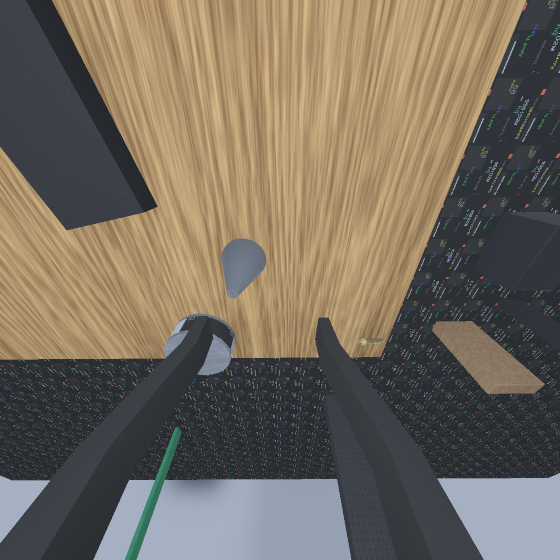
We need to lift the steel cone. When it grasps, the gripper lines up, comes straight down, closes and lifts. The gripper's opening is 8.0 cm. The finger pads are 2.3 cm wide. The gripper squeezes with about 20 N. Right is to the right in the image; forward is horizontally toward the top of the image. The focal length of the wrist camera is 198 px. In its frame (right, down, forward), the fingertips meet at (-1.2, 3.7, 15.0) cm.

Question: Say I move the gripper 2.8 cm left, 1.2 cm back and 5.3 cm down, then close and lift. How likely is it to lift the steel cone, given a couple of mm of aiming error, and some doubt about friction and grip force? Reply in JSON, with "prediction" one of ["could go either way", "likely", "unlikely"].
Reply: {"prediction": "unlikely"}
